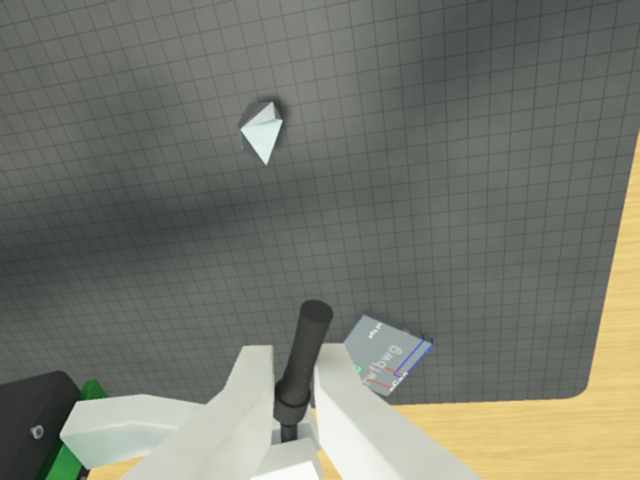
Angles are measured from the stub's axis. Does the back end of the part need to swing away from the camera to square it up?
Yes
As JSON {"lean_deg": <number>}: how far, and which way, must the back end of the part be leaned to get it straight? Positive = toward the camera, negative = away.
{"lean_deg": -4}
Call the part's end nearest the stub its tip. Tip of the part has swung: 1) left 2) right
1
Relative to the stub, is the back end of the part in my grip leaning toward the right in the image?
Yes
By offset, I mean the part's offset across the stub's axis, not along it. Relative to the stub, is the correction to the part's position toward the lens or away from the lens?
Away from the lens
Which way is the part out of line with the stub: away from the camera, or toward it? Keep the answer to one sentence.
It is out of line toward the camera.
